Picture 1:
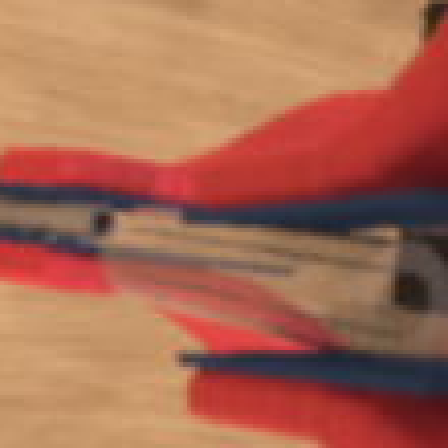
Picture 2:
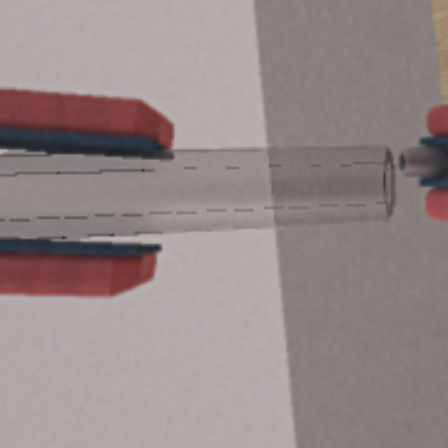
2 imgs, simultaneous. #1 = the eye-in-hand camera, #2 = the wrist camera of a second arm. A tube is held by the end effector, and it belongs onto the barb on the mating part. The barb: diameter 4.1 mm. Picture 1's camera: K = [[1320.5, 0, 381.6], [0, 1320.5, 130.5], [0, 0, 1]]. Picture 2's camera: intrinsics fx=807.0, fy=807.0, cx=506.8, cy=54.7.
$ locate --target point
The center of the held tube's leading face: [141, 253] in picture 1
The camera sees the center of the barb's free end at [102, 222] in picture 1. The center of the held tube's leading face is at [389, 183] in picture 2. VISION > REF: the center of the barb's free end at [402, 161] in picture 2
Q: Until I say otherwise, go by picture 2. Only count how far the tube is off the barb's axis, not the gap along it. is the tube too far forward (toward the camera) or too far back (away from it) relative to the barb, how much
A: too far forward, 2.9 mm
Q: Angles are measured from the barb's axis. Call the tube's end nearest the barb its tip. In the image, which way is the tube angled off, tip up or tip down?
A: Tip up
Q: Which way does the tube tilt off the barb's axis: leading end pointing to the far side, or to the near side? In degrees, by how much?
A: 10° to the near side
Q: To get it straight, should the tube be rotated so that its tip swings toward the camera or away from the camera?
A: Away from the camera
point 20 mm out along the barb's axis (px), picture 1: [246, 235]
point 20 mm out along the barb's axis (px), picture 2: [221, 160]
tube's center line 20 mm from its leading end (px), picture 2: [196, 190]
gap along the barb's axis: 2.5 mm
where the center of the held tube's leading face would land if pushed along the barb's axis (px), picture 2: [410, 182]
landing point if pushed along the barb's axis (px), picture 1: [125, 251]
